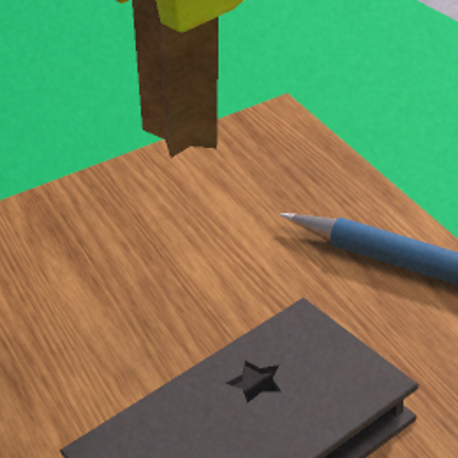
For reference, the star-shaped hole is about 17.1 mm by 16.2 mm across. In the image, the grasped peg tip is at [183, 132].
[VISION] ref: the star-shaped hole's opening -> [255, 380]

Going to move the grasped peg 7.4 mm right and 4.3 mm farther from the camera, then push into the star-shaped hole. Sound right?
No. Tilt the grasped peg's rear end 7 degrees left and 11 degrees farther from the camera, pivoting on its tip. Then make that move, and push it straight in.

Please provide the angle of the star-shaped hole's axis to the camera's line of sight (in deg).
43 degrees

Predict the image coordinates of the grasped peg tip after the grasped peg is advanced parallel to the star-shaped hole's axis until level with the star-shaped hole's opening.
[232, 395]

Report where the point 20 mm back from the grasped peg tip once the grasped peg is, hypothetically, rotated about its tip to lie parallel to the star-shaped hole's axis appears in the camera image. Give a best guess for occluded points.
[166, 41]
